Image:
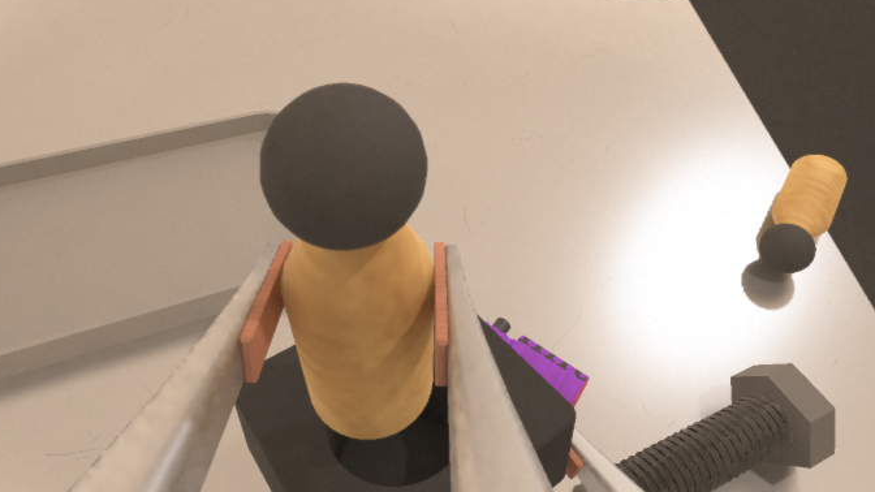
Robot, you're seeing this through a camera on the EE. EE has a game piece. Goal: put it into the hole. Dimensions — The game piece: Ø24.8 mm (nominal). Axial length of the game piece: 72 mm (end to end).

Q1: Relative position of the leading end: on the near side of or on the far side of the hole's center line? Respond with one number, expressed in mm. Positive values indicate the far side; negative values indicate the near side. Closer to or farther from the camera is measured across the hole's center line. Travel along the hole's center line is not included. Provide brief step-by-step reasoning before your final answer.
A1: Leading end at (371, 378), hole at (396, 418)
Gap along the axis ≈ 12.2 mm
Pushed straight in, it lands at (375, 414)
Its miss has a component of 6.1 px to the far side
Scale that way ≈ 4.19 px/mm
Offset = 6.1 / 4.19 = 1.5 mm
Final answer: 1.5
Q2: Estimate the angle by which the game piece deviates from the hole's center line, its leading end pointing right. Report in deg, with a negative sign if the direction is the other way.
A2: 0
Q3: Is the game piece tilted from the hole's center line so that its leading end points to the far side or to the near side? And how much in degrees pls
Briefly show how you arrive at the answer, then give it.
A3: Leading end at (371, 378)
50 mm back along its center line: (351, 220)
If it were straight, that would be at (348, 177)
The difference has a component of 38.8 px to the near side
At about 4.01 px/mm, that's 38.8 / 4.01 = 9.7 mm
Its tail end leans asin(9.7 / 50) = 11° that way, so its leading end points to the far side
Final answer: 11° to the far side
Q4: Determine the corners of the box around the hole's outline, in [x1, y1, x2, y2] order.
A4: [326, 360, 467, 486]
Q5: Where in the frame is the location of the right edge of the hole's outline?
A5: (466, 409)
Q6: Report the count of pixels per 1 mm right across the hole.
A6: 4.8
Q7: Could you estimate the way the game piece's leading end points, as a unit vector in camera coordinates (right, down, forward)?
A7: [0.01, 0.70, 0.72]
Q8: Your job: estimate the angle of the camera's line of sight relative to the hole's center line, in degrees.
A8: 34
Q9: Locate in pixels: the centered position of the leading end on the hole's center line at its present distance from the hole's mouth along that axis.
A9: (393, 381)
